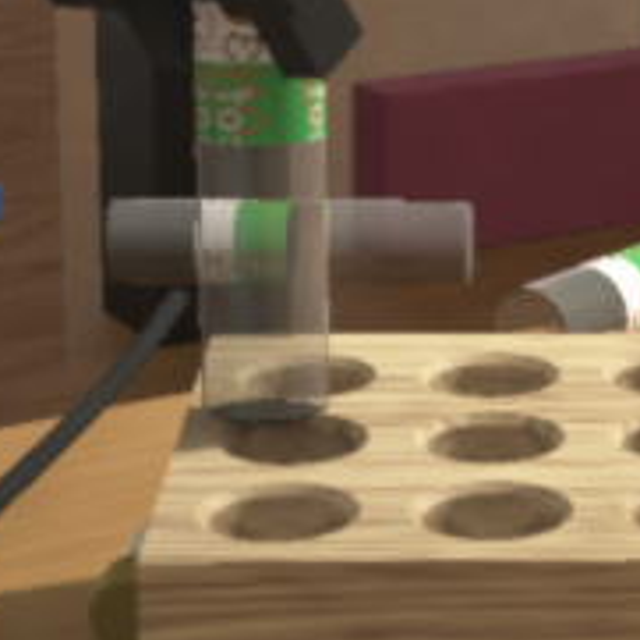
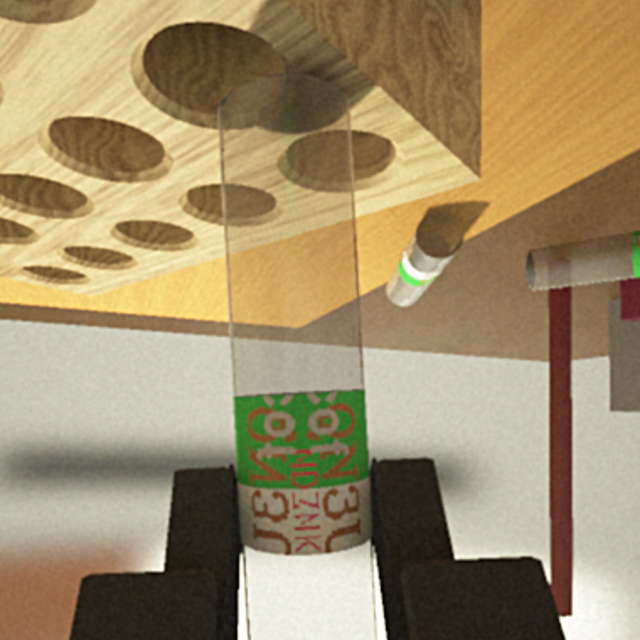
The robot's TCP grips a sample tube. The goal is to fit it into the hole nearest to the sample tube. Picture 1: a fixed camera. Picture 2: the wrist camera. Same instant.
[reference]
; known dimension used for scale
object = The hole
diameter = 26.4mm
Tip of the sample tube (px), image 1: [266, 411]
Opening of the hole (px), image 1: [293, 438]
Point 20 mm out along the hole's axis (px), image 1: [291, 340]
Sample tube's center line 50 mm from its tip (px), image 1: [261, 164]
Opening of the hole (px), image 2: [214, 84]
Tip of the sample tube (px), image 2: [283, 108]
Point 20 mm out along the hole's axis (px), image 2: [210, 188]
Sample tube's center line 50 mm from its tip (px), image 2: [297, 365]
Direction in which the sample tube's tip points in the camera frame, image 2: [-0.05, -1.00, -0.01]
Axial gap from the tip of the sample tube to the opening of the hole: 1 mm
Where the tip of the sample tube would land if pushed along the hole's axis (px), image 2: [283, 101]
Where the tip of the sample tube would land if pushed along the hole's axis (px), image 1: [266, 418]
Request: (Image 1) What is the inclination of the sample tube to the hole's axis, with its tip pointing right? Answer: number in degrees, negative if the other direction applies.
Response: 0
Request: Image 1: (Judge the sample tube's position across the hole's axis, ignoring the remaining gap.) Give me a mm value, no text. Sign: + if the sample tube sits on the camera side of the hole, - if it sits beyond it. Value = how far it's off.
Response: -13
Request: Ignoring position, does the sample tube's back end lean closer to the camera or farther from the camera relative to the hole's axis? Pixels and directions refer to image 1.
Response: Farther
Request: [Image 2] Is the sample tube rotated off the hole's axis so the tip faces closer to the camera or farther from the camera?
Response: Closer
